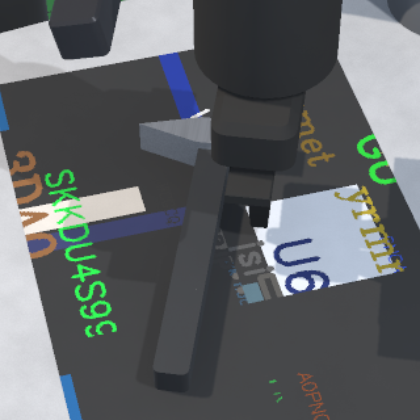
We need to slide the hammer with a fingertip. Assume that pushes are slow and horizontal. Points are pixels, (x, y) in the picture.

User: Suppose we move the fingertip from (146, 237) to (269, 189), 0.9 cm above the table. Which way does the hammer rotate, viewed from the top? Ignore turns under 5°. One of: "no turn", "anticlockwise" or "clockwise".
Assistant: anticlockwise

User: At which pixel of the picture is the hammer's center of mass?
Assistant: (218, 157)

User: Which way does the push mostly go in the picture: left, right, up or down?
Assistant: right
